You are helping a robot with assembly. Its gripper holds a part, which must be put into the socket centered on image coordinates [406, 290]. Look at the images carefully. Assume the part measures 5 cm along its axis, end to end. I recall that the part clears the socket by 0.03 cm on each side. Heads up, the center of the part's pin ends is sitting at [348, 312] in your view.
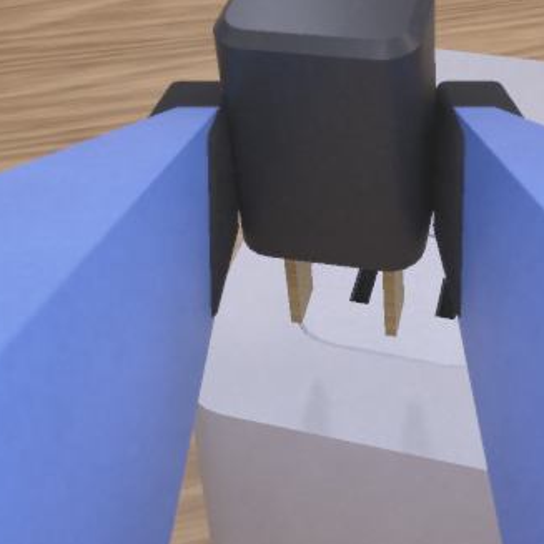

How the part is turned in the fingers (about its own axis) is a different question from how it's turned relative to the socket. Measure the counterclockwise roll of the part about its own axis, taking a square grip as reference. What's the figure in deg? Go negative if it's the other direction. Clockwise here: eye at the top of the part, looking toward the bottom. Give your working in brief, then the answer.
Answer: Across its bottom, its midline runs from [297, 305] to [400, 320]
Square in the fingers, that would run from [295, 314] to [401, 310]
So it's rolled about 13° clockwise
Answer: -13
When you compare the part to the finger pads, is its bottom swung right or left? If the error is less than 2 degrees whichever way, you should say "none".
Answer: right
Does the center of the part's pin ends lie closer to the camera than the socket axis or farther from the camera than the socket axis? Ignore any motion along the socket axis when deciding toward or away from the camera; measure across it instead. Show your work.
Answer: Bottom at [348, 312], socket at [406, 290]
Gap along the axis ≈ 7.8 mm
Pushed straight in, it lands at [349, 352]
Its miss has a component of 62.0 px closer to the camera
Scale that way ≈ 5.47 px/mm
Offset = 62.0 / 5.47 = 11.3 mm
Answer: closer
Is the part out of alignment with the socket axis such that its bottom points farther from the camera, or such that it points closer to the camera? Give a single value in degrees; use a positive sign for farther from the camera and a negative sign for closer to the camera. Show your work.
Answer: If it were straight, the part would be seen about 42° from end-on
It's seen about 41° from end-on
Its top leans 42 - 41 = 1° closer to the camera, so its bottom points farther from the camera
Answer: 1
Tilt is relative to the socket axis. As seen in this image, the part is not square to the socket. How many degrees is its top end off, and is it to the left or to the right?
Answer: 2 degrees, to the left
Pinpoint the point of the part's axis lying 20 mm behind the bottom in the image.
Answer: [340, 202]
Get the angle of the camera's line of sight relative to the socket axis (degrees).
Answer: 43
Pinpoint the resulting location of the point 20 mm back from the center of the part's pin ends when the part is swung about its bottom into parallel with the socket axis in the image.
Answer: [345, 200]
